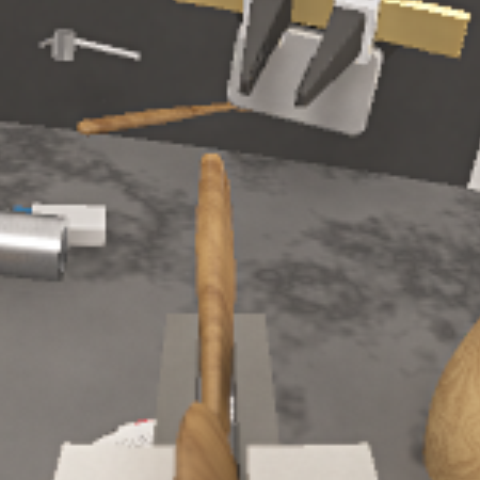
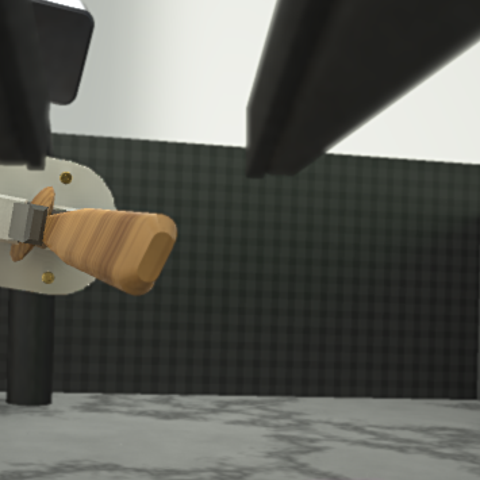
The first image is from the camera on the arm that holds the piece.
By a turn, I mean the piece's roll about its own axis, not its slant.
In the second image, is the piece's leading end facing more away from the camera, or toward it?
Toward
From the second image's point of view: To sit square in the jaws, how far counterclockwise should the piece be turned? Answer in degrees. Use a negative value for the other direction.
16
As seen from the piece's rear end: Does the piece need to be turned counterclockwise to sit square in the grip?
No
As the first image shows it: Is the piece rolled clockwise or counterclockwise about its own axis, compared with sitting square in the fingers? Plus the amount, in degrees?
Counterclockwise, 16°
